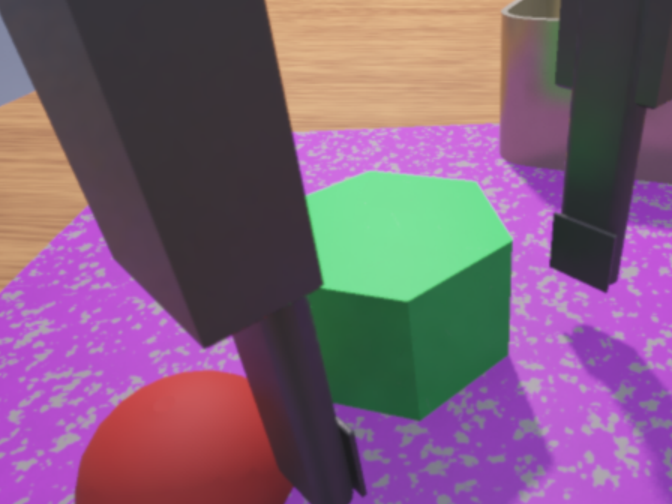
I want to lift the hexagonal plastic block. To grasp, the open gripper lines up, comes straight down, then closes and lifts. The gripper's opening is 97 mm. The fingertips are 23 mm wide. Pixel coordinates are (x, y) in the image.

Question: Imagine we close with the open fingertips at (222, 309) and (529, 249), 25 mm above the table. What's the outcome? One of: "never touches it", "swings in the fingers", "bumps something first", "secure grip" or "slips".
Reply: secure grip
